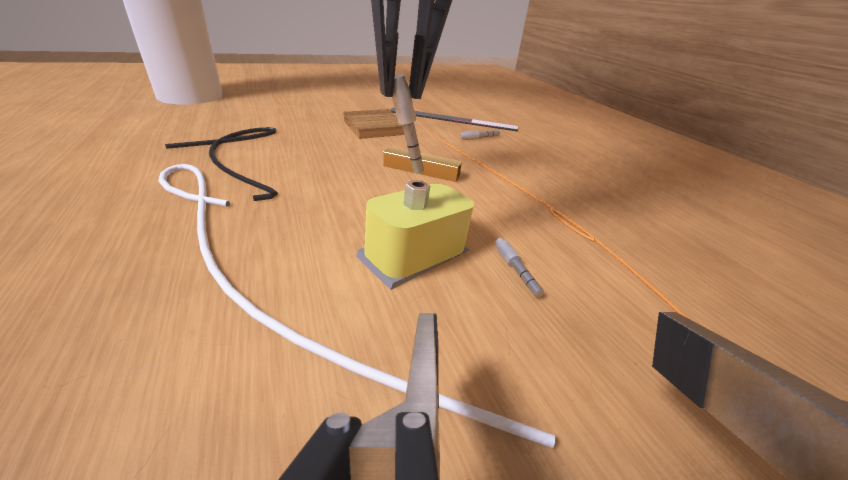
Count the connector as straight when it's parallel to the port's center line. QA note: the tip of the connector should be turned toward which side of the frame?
Left
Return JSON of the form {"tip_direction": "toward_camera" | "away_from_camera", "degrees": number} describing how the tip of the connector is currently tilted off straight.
{"tip_direction": "away_from_camera", "degrees": 7.0}
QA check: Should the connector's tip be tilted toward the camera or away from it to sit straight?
The tip should be tilted 7.0° toward the camera.
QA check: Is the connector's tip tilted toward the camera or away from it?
The tip is tilted 7.0° away from the camera.
